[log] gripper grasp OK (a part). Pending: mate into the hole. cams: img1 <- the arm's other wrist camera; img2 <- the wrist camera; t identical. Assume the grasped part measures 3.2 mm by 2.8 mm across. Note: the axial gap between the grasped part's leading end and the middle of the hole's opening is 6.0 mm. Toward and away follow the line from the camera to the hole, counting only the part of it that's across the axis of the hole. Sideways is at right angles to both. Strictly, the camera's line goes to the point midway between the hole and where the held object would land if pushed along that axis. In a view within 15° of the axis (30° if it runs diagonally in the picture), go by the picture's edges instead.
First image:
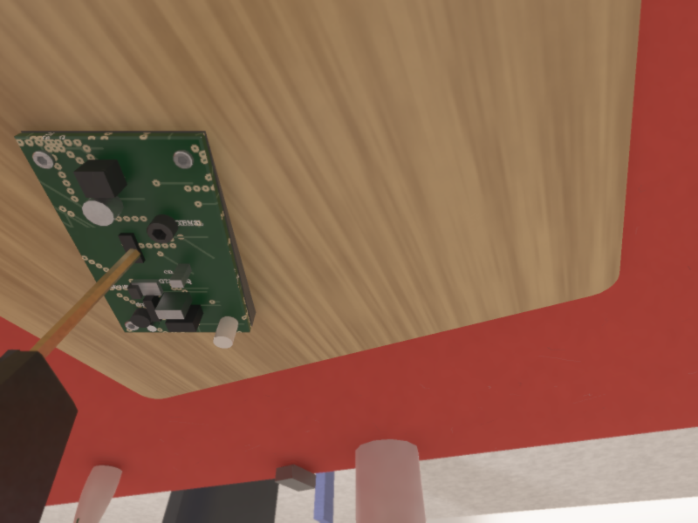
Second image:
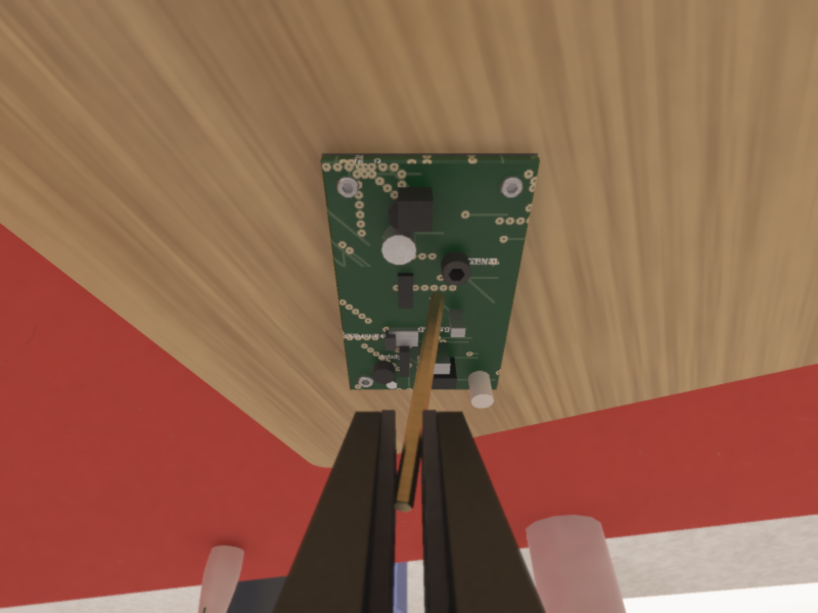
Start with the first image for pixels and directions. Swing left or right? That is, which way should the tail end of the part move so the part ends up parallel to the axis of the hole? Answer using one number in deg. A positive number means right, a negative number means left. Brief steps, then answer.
Tip at [135, 252]
30 mm back along its center line: [51, 339]
If it were straight, that would be at [72, 340]
The difference has a component of 18.5 px left
At about 5.5 px/mm, that's 18.5 / 5.5 = 3.4 mm
Its tail end leans asin(3.4 / 30) = 7° that way, so its tip points right
Answer: 7

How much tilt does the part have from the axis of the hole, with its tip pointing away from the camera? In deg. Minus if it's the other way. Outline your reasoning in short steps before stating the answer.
If it were straight, the part would be seen about 46° from end-on
It's seen about 53° from end-on
Its tail end leans 53 - 46 = 7° away from the camera, so its tip points towards the camera
Answer: -7

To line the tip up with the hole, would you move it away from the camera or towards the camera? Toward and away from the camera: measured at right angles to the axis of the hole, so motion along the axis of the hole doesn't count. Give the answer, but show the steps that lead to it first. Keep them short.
The first image: tip at [135, 252], hole at [159, 234]
The second image: tip at [437, 296], hole at [456, 274]
Let g be the gap along the axis, d the offset away from the first image's camera, and s the offset to the right in the first image
s ≈ -2.3 mm
In the first image it looks 7.3 mm out along the axis: 0.68 g + 0.73 d + 0.01 s = 7.3
In the second image it looks -4.9 mm across the axis (right is positive): -0.79 d + 0.61 s = -4.9
Solving: g = 6.0 mm, d = 4.4 mm
Answer: Towards
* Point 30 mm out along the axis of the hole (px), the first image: [105, 313]
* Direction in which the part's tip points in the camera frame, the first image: [0.15, -0.62, 0.77]
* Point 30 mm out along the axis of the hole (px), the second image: [470, 367]
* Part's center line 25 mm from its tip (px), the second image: [424, 377]
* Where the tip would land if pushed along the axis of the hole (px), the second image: [436, 280]
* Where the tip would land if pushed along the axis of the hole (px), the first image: [144, 239]
